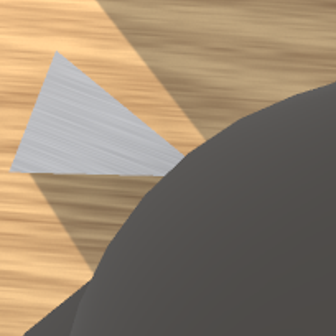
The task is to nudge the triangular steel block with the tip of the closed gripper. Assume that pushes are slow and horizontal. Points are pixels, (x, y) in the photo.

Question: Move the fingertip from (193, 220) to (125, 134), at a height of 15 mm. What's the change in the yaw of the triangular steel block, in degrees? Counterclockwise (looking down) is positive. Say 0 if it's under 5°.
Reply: 40
